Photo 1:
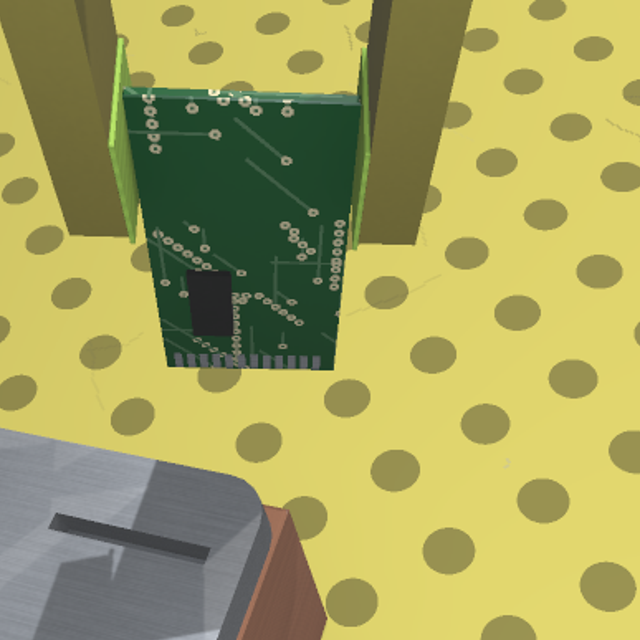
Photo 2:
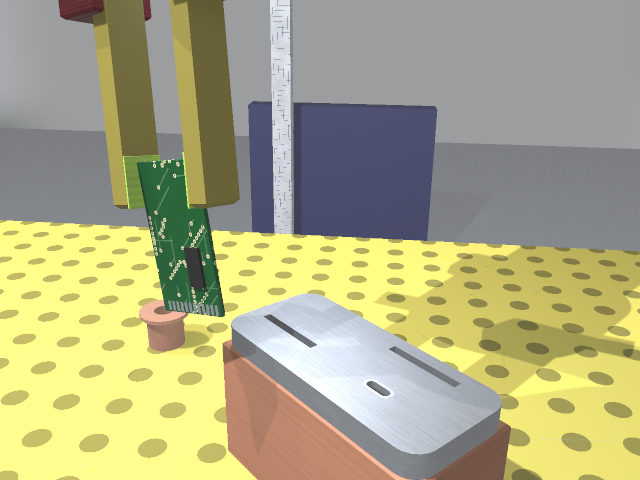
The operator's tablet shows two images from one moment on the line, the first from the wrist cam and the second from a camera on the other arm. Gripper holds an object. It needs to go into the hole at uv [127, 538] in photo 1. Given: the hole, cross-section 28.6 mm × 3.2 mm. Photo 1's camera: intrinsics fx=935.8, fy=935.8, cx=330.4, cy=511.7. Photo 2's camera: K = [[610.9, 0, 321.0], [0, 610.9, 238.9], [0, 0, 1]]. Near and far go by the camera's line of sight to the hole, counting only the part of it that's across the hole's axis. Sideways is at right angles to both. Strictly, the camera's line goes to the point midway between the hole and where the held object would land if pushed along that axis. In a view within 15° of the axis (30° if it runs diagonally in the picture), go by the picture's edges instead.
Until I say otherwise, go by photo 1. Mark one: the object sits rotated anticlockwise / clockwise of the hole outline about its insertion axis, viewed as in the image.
anticlockwise
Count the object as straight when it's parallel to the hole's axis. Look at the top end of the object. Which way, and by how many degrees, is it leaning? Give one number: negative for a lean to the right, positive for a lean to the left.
-9°
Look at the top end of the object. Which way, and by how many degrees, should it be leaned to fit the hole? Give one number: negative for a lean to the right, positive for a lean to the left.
+9°
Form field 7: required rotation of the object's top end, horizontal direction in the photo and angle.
Left, 9°
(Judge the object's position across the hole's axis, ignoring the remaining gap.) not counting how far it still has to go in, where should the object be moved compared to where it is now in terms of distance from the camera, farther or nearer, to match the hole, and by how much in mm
nearer, 12.5 mm
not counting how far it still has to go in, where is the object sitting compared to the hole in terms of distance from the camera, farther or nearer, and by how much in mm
farther, 12.5 mm
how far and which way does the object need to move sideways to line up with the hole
30.4 mm left
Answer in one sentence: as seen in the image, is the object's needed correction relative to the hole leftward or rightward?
Its needed correction is leftward.
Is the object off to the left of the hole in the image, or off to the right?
It's off to the right.
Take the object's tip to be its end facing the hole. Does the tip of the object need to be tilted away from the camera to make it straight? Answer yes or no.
no
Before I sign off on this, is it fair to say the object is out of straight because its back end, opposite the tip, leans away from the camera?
No
